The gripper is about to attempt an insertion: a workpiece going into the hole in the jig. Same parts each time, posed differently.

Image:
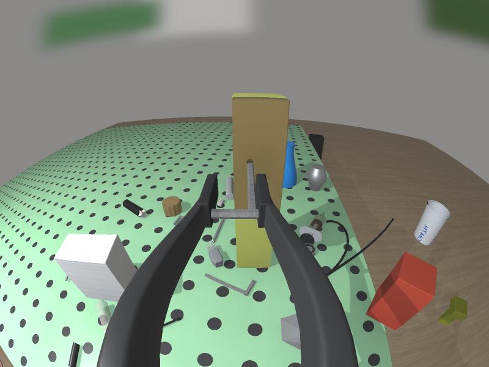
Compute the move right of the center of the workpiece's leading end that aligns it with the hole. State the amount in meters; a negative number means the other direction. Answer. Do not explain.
0.0000
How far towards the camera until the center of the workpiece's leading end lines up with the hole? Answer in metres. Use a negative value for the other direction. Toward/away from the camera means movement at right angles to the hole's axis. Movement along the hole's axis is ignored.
0.0000

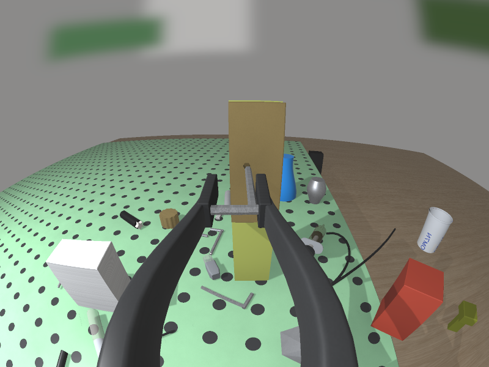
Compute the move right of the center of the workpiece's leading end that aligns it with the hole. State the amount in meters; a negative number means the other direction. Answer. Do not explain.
-0.0009
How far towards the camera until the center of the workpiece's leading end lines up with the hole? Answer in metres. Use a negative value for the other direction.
0.0014

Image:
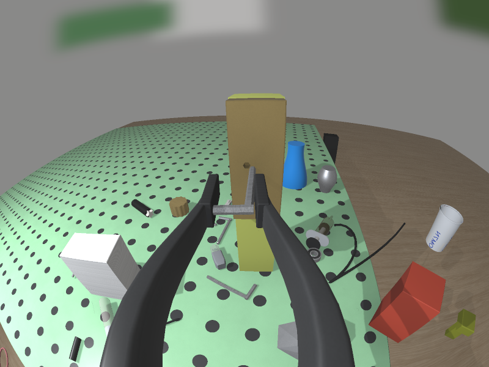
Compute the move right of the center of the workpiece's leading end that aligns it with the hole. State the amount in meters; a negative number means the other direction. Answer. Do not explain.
-0.0047
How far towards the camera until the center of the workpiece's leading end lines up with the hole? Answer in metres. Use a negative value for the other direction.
0.0020
